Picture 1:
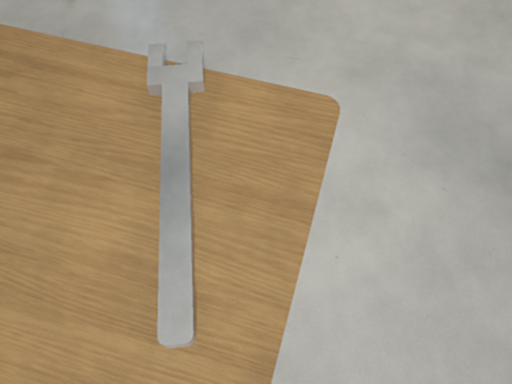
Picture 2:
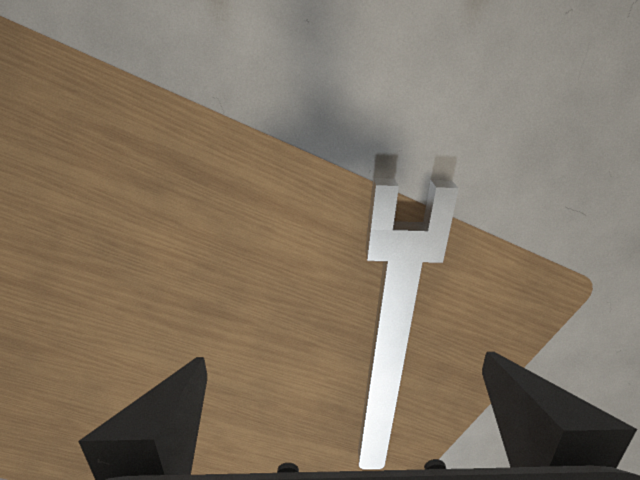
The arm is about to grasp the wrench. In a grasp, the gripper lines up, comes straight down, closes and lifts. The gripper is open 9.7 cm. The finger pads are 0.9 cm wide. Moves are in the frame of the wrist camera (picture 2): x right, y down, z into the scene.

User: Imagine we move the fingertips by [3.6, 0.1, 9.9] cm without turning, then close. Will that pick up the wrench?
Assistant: Yes
